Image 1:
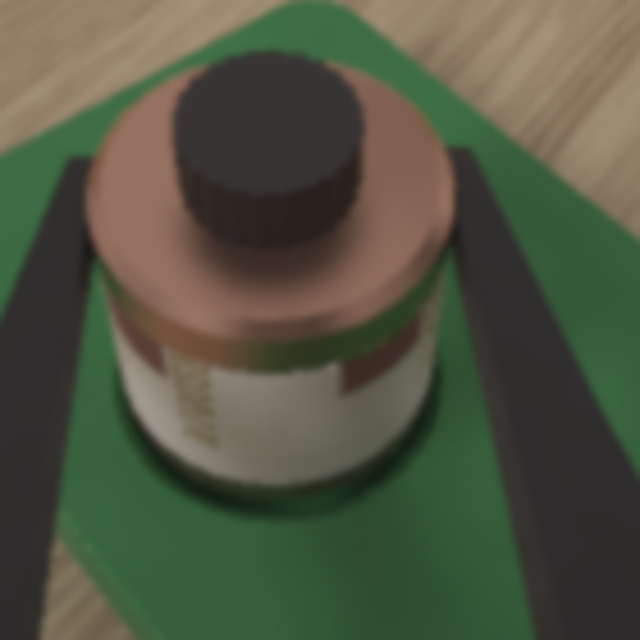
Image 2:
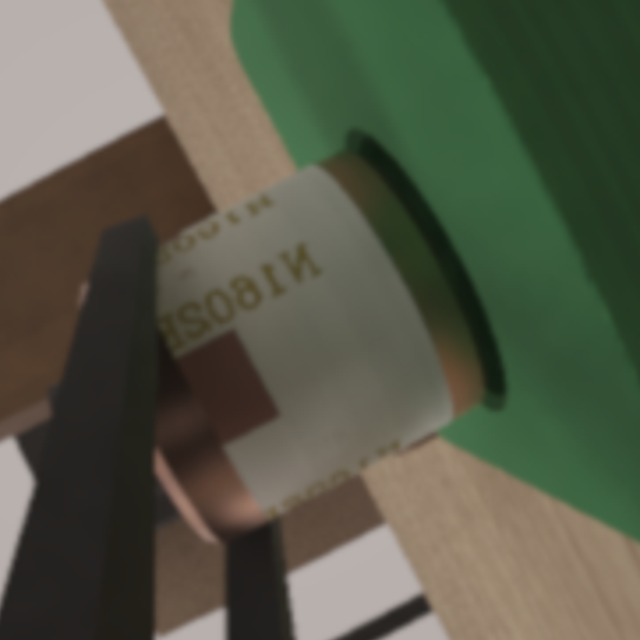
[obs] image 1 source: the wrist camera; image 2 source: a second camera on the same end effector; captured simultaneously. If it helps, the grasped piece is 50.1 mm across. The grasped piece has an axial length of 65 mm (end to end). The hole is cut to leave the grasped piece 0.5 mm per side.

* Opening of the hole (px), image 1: [277, 375]
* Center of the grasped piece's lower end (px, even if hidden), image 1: [277, 370]
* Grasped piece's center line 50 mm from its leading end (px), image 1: [270, 189]
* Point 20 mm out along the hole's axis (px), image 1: [275, 311]
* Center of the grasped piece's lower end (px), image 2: [416, 273]
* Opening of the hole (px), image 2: [422, 272]
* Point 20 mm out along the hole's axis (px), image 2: [320, 326]
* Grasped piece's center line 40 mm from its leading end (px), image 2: [211, 383]
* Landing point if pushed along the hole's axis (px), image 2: [421, 271]
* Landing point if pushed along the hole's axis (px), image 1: [277, 373]
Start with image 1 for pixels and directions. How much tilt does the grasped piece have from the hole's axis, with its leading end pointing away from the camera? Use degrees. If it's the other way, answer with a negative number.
0
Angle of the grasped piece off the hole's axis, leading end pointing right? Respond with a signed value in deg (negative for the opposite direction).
0
